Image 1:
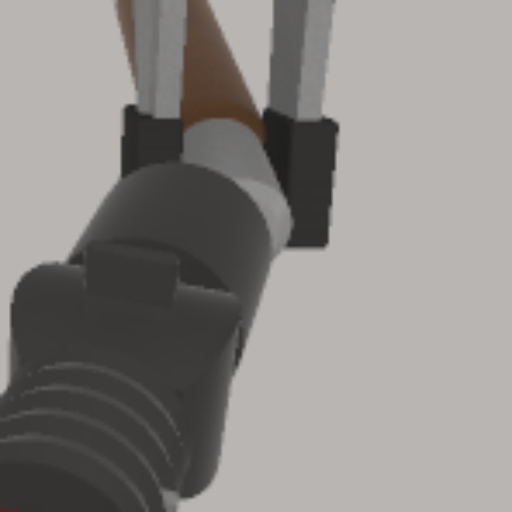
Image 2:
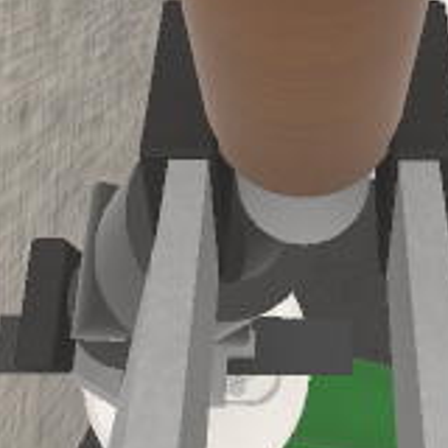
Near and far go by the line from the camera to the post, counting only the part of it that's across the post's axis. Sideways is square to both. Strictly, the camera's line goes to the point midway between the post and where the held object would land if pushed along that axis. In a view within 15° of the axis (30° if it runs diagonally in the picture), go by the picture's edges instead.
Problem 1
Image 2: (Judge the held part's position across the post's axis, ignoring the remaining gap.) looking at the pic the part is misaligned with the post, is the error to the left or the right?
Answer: to the left
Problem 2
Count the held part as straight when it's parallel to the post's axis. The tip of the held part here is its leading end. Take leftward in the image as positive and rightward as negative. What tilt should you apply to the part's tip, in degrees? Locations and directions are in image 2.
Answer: 19°
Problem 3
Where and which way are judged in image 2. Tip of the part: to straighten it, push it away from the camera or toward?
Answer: Away
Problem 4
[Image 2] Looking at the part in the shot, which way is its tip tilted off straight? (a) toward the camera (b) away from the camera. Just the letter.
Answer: a
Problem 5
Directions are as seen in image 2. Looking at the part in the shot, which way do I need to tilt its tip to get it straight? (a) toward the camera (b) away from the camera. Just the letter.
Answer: b
